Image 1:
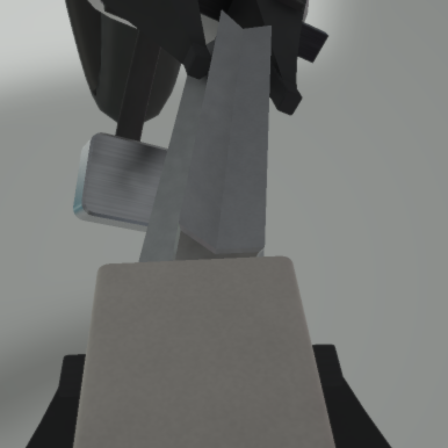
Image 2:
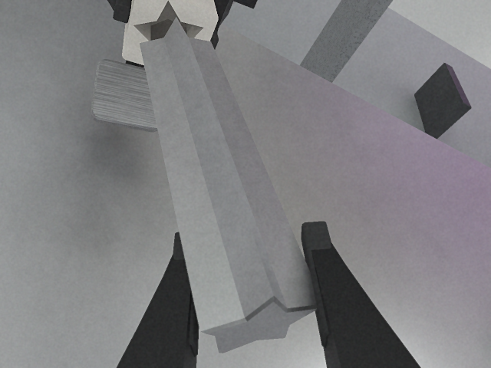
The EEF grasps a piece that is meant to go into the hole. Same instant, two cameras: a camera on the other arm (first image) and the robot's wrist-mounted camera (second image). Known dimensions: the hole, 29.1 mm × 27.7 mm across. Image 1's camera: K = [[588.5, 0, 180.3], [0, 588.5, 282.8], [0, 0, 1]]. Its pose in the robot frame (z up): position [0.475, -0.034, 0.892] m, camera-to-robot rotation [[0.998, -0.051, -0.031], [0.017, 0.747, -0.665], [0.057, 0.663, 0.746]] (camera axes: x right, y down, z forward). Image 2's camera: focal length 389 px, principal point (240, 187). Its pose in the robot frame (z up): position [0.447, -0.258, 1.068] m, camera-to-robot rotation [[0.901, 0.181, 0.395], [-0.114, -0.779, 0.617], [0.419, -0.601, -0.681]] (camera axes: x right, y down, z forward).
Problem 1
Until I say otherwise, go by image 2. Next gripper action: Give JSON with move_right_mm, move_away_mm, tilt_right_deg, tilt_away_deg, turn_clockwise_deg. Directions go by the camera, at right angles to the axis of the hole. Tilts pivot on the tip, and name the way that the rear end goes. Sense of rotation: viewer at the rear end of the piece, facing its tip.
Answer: {"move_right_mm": -2.2, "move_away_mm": 0.3, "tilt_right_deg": -7, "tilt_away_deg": -3, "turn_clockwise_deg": -1}
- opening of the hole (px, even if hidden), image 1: (197, 324)
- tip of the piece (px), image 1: (204, 279)
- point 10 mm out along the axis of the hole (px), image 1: (195, 288)
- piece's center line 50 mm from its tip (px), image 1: (222, 151)
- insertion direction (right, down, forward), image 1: [0.01, 0.69, -0.73]
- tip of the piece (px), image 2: (175, 52)
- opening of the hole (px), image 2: (169, 37)
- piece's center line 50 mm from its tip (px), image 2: (201, 133)
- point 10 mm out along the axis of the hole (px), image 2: (170, 48)
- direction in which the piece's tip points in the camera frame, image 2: [-0.27, -0.74, 0.61]
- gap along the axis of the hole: 13.5 mm
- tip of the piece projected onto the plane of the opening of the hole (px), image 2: (174, 36)
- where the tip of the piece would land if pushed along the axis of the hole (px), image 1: (207, 327)
